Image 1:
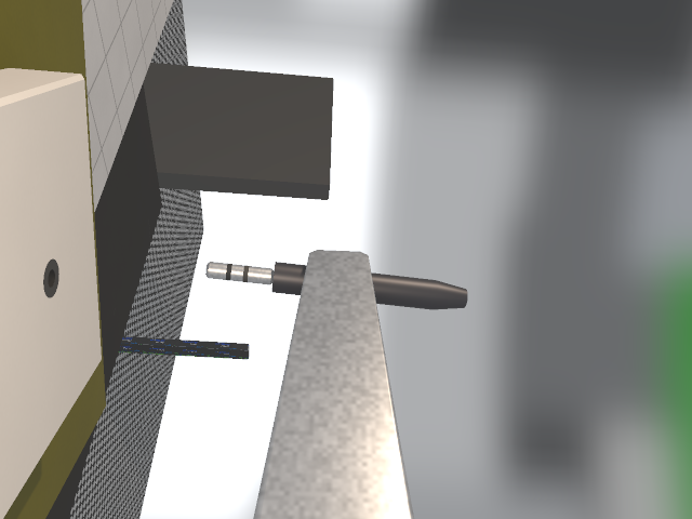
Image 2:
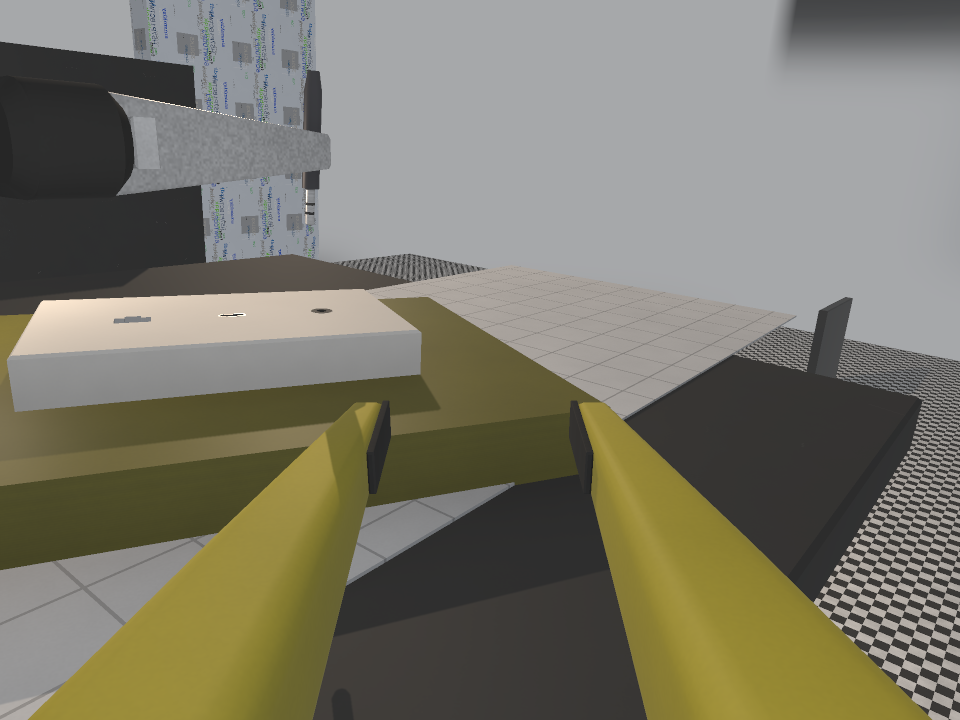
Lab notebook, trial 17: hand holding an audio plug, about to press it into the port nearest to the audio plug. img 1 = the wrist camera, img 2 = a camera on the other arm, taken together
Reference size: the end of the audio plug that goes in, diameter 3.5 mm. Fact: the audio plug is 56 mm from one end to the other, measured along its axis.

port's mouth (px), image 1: [51, 278]
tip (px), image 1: [206, 269]
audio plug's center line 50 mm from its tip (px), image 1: [438, 295]
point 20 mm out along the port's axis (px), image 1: [146, 284]
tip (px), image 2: [309, 224]
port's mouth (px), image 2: [321, 310]
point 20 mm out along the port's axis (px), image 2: [320, 260]
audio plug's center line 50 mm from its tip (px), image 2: [313, 88]
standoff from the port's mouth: 33 mm
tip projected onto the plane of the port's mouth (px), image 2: [311, 307]
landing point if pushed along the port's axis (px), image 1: [43, 258]

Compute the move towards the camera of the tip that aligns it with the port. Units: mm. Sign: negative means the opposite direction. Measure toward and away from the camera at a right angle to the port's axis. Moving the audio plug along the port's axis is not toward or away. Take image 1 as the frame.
-5

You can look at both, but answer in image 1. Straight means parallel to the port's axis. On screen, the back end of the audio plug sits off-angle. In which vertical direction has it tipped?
Down

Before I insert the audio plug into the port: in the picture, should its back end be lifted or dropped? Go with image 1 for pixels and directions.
Lifted

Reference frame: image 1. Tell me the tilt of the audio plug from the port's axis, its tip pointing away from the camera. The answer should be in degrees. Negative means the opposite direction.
-3

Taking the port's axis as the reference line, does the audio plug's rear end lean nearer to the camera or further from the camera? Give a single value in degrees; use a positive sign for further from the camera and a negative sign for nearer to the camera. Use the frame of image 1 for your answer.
3

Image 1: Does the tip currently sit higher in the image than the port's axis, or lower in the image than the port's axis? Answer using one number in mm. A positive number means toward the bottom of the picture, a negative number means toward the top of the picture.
-4

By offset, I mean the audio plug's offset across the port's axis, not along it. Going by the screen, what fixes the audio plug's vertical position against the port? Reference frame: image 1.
Bring it lower
